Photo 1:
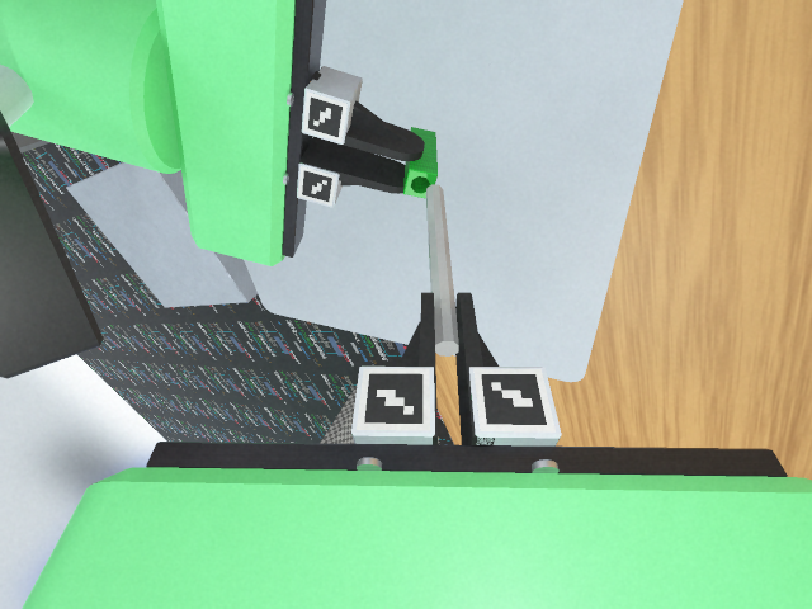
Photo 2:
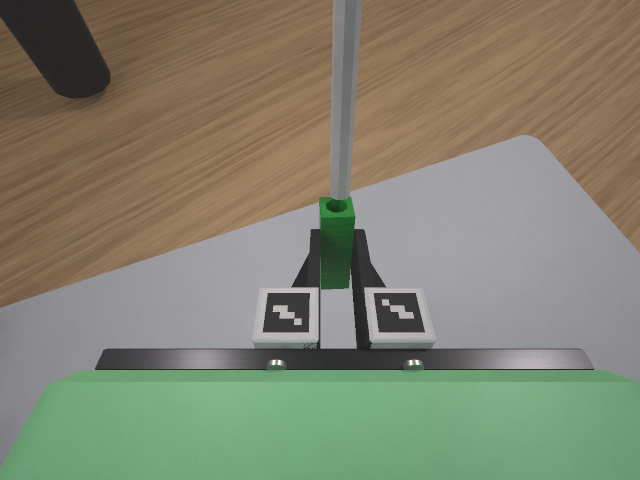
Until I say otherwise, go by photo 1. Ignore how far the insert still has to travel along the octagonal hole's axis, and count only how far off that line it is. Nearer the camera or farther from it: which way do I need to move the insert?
Nearer the camera.
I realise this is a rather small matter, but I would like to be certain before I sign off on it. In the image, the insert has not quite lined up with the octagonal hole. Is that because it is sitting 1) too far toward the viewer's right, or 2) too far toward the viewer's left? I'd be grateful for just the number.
1
